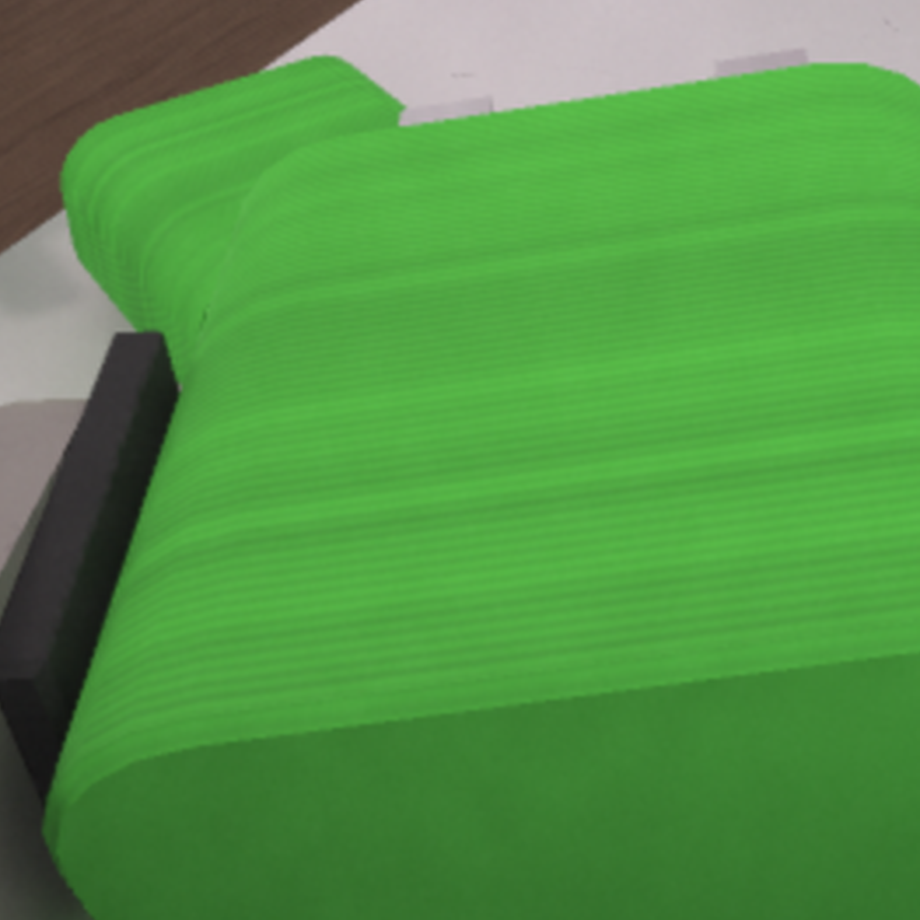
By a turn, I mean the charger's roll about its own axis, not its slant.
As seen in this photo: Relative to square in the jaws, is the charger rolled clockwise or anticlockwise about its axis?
Anticlockwise
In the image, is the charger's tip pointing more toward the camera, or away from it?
Away
